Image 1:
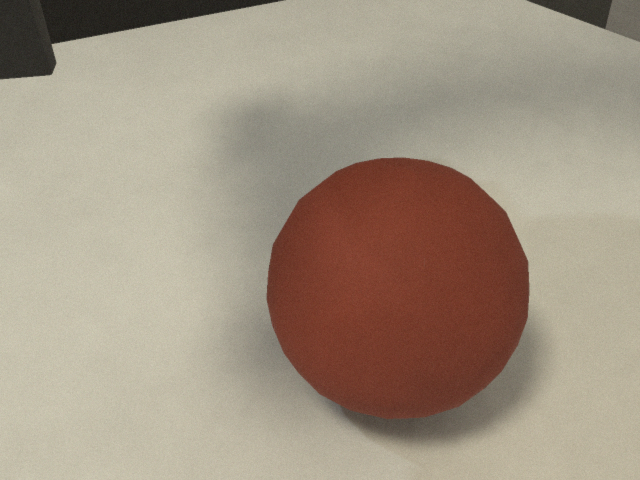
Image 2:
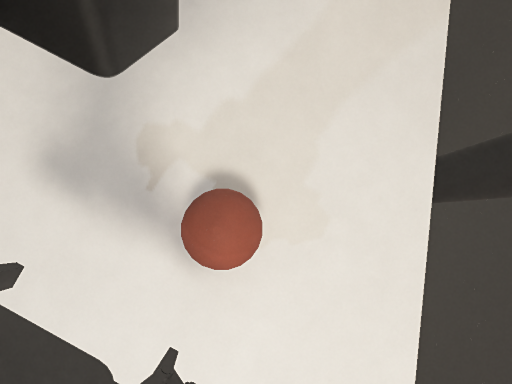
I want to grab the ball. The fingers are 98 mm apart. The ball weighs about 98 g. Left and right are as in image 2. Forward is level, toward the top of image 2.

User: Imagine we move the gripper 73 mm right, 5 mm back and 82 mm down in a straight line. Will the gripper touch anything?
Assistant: No
